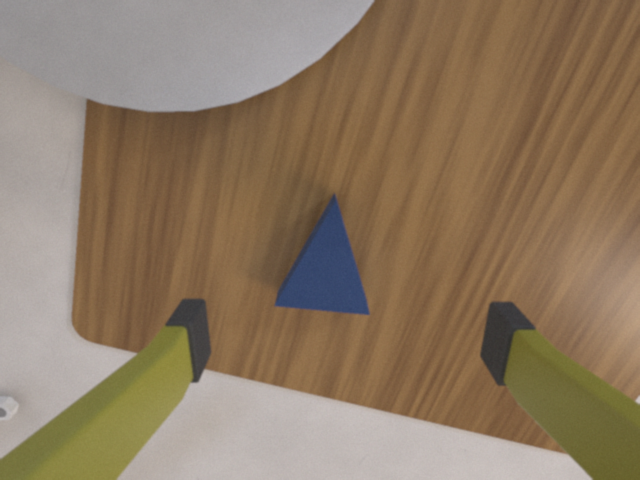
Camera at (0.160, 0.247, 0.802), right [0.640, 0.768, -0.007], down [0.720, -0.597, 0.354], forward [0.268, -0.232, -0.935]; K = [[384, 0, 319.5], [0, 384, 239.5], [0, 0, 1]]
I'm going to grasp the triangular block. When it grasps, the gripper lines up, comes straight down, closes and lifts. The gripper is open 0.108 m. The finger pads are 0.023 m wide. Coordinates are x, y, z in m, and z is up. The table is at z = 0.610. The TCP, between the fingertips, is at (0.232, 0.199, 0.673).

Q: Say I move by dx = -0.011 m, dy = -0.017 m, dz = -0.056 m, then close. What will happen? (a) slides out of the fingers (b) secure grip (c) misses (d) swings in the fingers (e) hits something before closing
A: b
